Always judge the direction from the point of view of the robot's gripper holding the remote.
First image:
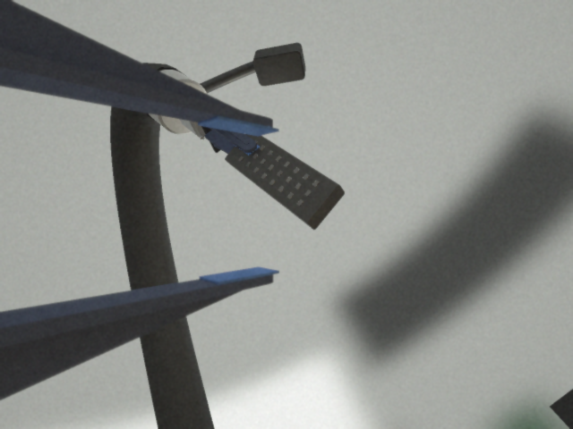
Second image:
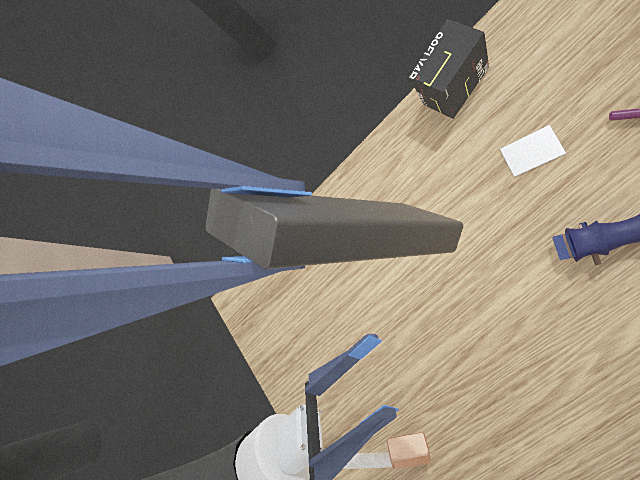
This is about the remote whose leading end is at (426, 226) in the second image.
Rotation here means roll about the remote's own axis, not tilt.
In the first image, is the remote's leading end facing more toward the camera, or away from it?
toward
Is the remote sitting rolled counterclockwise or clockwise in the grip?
clockwise
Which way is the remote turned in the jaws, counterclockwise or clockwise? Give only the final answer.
clockwise
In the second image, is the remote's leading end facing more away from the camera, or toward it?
away
